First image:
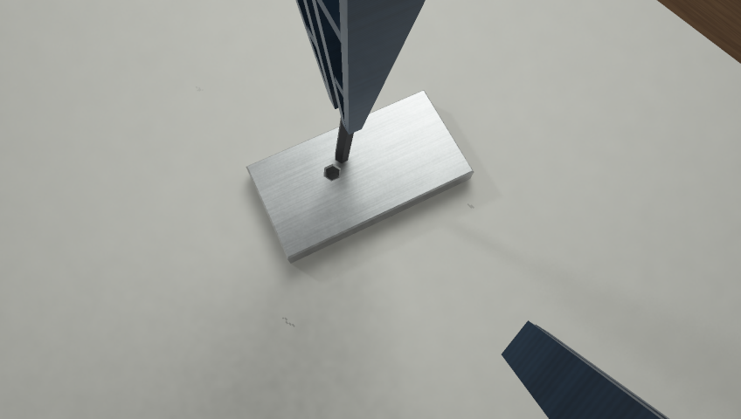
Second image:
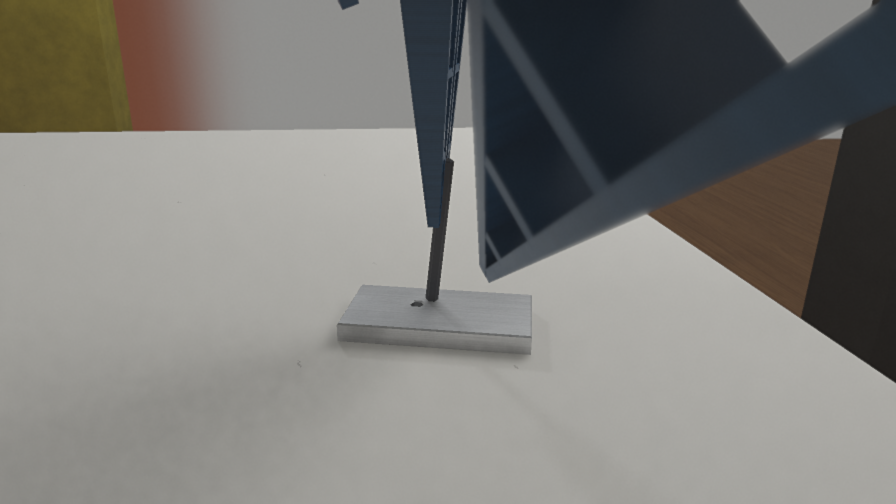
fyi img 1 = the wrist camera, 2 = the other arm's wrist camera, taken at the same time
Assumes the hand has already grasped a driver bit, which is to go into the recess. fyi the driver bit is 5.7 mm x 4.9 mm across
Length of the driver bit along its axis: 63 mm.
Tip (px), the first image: [341, 157]
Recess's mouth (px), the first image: [332, 172]
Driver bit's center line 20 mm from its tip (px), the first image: [345, 133]
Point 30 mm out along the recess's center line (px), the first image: [326, 136]
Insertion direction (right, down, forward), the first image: [-0.01, 0.32, 0.95]
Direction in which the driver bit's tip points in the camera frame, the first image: [-0.13, 0.31, 0.94]
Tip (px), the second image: [431, 299]
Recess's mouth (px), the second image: [417, 303]
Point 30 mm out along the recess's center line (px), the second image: [416, 237]
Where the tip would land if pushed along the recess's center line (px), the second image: [431, 300]
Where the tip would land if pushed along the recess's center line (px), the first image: [341, 157]
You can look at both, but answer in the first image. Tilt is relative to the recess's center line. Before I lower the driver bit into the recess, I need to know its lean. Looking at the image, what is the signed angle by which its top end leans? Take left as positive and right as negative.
-7°
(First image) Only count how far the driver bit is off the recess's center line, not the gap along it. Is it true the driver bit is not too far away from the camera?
No
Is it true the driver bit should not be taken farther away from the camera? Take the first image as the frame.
Yes
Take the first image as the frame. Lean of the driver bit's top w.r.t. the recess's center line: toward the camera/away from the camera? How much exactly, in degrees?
Toward, 2°
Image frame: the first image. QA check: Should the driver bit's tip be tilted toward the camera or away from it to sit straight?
The tip should be tilted 2° toward the camera.
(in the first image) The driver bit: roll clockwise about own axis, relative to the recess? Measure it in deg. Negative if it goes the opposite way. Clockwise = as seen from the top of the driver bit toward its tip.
-5
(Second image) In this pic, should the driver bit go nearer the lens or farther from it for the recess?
Nearer
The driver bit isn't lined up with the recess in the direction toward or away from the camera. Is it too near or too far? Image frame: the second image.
Too far
